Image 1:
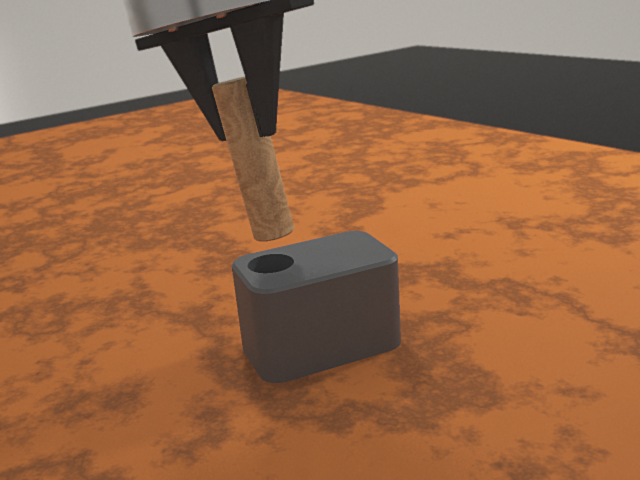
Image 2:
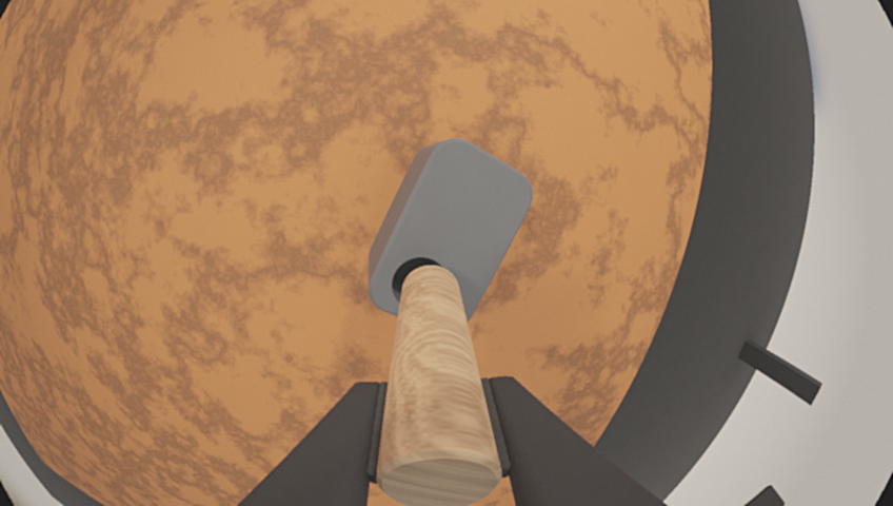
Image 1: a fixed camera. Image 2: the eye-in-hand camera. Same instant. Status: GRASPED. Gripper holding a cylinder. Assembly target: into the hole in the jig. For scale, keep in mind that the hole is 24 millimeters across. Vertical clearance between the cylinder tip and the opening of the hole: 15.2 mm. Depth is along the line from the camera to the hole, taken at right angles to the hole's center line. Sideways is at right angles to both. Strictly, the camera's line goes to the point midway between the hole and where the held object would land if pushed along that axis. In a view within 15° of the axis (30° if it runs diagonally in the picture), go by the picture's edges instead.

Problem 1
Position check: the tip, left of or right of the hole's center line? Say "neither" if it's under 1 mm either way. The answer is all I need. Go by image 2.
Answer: right

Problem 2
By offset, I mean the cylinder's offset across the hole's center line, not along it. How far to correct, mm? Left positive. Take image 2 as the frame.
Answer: 3 mm

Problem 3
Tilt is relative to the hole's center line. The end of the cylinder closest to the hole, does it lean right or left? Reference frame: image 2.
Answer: It leans right.

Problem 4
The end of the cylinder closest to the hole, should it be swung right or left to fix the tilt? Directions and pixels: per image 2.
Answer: It should be swung left.

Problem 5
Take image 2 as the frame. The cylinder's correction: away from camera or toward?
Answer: Away from the camera.

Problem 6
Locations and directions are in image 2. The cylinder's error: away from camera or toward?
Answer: Toward the camera.

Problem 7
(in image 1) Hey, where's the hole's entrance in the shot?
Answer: [270, 263]

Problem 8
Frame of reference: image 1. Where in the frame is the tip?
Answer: [274, 234]

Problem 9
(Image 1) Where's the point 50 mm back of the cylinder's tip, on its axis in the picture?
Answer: [248, 139]

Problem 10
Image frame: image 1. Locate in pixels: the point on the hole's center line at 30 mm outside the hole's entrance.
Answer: [264, 208]

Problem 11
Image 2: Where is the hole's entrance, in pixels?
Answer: [420, 284]

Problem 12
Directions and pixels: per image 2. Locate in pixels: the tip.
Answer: [430, 290]

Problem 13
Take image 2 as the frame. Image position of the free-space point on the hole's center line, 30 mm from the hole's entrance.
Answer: [434, 316]

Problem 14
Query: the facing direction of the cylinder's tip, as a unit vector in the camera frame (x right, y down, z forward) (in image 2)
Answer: [-0.06, -0.31, 0.95]

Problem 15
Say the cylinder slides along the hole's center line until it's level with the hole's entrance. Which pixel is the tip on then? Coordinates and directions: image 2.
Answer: [423, 277]

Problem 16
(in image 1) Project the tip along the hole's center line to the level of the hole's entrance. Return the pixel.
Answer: [277, 261]
